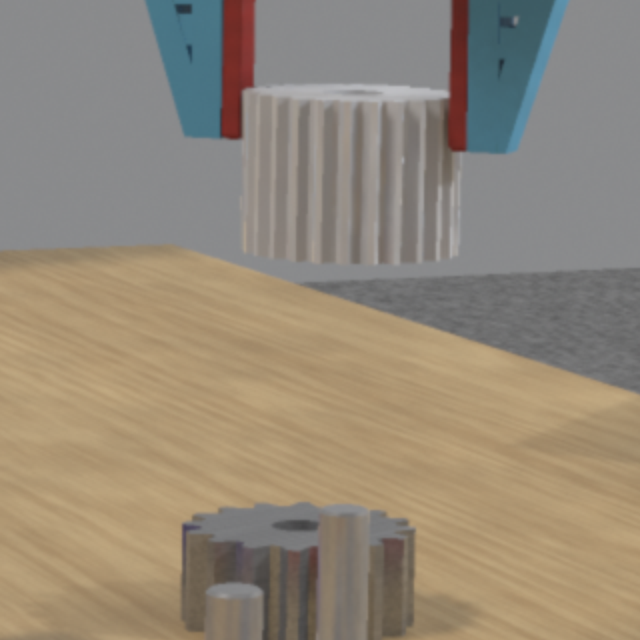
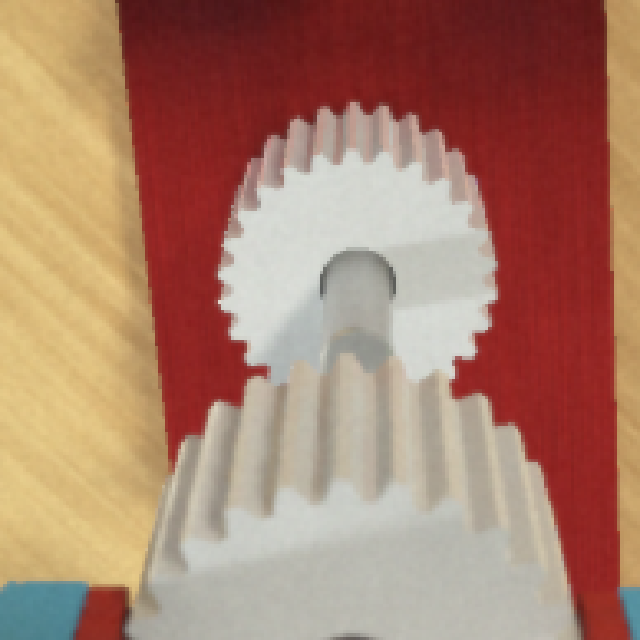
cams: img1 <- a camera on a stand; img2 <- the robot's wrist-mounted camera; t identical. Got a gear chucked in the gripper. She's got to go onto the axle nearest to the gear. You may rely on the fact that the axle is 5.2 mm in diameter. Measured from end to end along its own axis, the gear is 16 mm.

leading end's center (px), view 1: (349, 250)
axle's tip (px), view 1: (344, 508)
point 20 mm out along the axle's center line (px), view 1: (348, 315)
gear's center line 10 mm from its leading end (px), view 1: (351, 152)
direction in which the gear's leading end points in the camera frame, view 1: [-0.02, 0.99, 0.12]
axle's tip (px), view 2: (356, 363)
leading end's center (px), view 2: (355, 537)
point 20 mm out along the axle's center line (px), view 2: (355, 485)
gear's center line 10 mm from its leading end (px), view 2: (353, 627)
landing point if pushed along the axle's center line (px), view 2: (356, 364)
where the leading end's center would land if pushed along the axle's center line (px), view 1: (344, 508)
